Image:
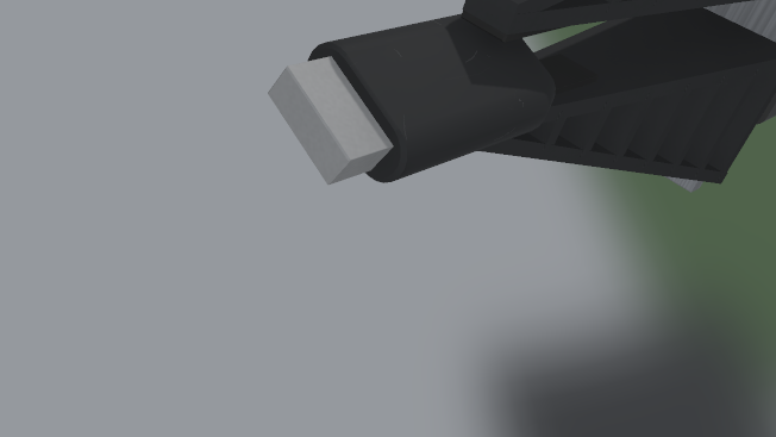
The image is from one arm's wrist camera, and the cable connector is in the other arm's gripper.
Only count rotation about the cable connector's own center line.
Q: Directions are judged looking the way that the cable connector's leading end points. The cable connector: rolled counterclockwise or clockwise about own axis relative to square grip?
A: counterclockwise
